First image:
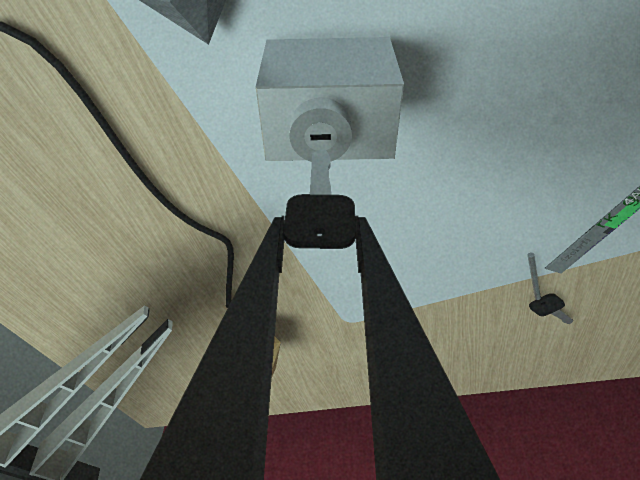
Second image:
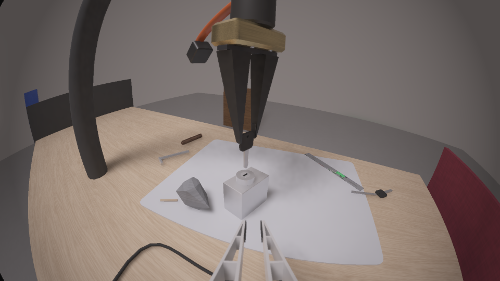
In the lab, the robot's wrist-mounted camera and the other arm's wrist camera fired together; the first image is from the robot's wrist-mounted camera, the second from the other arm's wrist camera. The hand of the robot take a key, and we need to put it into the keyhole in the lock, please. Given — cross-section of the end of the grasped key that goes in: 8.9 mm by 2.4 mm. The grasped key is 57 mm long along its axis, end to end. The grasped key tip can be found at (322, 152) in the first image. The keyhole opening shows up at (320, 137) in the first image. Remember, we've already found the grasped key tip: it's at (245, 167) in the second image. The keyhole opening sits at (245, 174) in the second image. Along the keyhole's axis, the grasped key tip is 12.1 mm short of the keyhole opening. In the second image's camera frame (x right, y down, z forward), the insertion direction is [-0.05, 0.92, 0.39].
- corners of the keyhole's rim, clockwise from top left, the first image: (310, 134), (331, 134), (331, 139), (310, 140)
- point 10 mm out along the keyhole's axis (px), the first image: (320, 149)
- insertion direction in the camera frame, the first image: [0.00, -0.71, 0.70]
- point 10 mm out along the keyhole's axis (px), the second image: (245, 169)
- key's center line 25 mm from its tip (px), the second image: (246, 153)
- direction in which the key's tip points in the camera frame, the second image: [-0.04, 0.91, 0.41]
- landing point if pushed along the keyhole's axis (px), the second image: (245, 174)
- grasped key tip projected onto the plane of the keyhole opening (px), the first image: (322, 137)
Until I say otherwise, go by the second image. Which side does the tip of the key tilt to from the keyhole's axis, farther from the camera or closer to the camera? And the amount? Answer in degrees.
1° farther
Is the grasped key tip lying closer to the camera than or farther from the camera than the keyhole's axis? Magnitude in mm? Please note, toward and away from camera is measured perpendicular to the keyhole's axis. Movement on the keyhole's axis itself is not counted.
0.7 mm farther
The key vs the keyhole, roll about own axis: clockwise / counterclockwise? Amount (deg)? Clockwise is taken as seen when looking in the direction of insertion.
1° clockwise
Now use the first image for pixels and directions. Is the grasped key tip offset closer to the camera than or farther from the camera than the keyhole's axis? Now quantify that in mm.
0.0 mm
